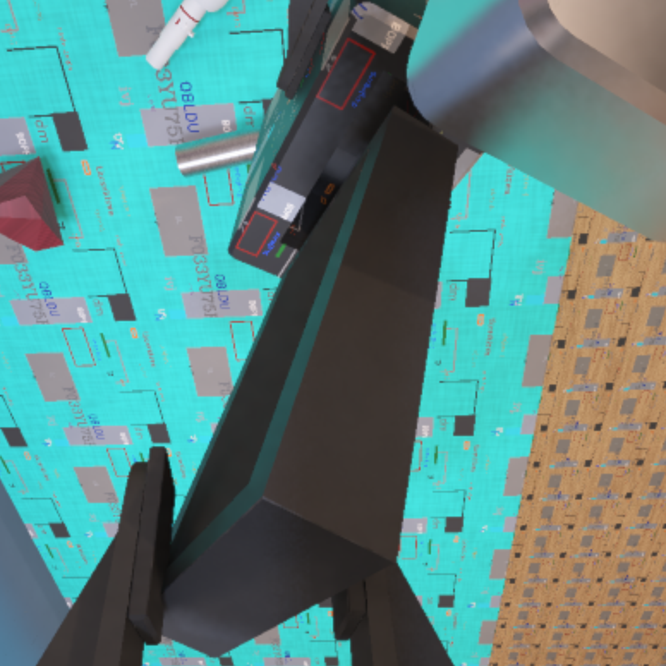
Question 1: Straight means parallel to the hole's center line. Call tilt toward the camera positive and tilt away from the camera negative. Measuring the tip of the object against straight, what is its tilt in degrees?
-4°

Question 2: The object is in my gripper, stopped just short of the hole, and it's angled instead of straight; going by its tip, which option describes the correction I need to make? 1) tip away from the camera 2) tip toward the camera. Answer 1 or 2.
2

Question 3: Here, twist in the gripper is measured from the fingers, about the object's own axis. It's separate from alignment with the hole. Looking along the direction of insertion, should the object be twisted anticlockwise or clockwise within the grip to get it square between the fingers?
anticlockwise

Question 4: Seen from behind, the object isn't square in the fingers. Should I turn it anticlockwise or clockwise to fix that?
anticlockwise

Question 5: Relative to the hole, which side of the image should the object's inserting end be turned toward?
Left

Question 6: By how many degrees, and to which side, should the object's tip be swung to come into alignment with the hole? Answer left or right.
9 degrees, left

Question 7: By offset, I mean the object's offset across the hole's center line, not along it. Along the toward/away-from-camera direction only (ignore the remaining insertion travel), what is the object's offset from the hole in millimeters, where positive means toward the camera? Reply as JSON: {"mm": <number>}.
{"mm": 3}

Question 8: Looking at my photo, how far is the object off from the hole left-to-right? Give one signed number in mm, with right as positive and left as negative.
+2 mm

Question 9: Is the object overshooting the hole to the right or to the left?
right

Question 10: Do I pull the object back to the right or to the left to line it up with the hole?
left
